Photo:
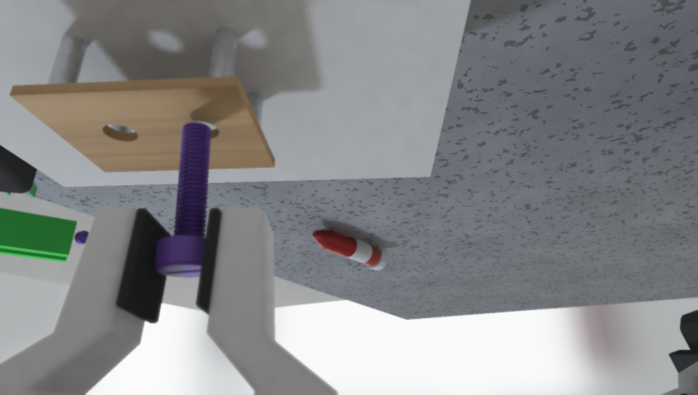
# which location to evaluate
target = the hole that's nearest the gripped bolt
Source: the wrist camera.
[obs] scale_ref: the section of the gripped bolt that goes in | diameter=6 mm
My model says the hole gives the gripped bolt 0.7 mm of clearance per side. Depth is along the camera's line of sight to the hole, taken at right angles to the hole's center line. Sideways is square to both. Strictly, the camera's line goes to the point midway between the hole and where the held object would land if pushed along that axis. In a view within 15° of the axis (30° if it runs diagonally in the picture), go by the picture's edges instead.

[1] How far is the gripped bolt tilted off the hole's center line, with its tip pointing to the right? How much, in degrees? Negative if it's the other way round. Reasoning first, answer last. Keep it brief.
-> Tip at (197, 128)
30 mm back along its center line: (187, 267)
If it were straight, that would be at (176, 266)
The difference has a component of 10.9 px to the right
At about 5.64 px/mm, that's 10.9 / 5.64 = 1.9 mm
Its tail end leans asin(1.9 / 30) = 4° that way, so its tip points to the left
Answer: -4

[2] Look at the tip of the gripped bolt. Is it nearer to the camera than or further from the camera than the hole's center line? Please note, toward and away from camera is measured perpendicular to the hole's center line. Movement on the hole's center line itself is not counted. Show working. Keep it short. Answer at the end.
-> Tip at (197, 128), hole at (202, 130)
Gap along the axis ≈ 2.0 mm
Pushed straight in, it lands at (198, 120)
Its miss has a component of 8.8 px nearer to the camera
Scale that way ≈ 2.33 px/mm
Offset = 8.8 / 2.33 = 3.8 mm
Answer: nearer

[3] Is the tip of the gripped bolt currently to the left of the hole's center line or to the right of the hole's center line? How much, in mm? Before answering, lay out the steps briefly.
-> Tip at (197, 128), hole at (202, 130)
Gap along the axis ≈ 2.0 mm
Pushed straight in, it lands at (198, 120)
Its miss has a component of 5.3 px to the left
Scale that way ≈ 4.85 px/mm
Offset = 5.3 / 4.85 = 1.1 mm
Answer: 1.1 mm left
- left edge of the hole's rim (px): (184, 127)
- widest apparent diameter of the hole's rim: 35 px
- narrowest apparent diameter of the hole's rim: 16 px
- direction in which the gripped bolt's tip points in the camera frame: [-0.06, -0.93, 0.37]
